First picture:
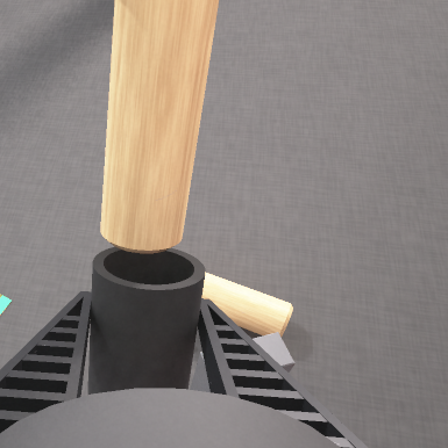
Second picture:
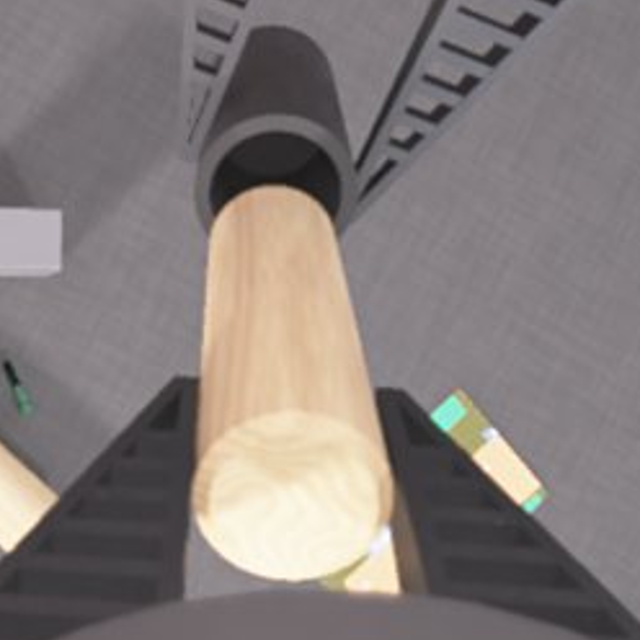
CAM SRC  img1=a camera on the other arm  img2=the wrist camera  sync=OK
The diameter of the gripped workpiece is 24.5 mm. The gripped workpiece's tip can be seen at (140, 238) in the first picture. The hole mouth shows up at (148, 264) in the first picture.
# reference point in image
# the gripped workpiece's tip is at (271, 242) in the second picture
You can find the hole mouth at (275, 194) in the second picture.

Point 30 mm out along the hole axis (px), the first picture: (157, 162)
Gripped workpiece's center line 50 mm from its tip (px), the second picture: (280, 351)
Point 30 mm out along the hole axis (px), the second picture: (278, 258)
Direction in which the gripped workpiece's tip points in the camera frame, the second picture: [0.08, -0.43, 0.90]
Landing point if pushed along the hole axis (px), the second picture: (271, 232)
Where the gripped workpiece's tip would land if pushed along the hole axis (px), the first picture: (139, 254)

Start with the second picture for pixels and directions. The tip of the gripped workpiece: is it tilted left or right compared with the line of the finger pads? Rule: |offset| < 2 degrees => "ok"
ok

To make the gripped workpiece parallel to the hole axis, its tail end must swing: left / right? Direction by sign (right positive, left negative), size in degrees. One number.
-1

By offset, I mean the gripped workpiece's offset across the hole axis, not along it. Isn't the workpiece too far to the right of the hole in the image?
No

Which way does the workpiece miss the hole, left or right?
left

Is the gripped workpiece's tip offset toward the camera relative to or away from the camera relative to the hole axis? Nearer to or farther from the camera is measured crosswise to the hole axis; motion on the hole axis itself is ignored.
Away

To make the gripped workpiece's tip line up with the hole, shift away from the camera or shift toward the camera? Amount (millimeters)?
Toward, 8 mm

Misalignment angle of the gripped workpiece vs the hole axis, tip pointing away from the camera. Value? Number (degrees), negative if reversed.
4

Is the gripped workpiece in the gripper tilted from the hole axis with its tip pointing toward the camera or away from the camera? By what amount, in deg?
Away, 4 degrees

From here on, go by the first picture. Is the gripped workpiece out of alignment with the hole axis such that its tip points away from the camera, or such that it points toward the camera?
Away

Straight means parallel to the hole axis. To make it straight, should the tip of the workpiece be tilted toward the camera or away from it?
The tip should be tilted 4° toward the camera.
